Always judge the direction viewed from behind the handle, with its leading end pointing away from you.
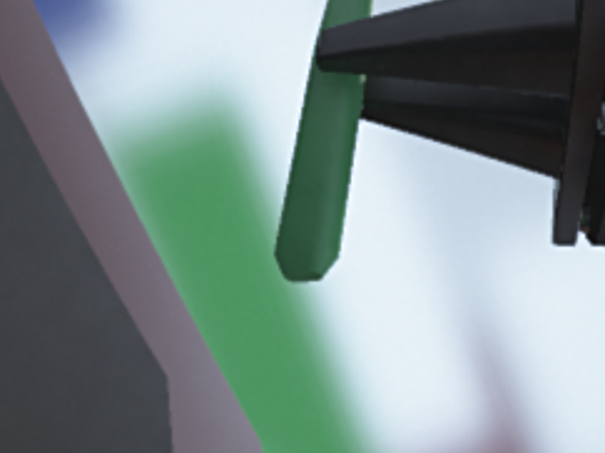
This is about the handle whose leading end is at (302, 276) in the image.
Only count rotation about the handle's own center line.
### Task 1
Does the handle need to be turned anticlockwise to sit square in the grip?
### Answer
Yes

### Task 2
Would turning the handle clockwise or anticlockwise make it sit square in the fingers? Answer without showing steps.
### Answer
Anticlockwise
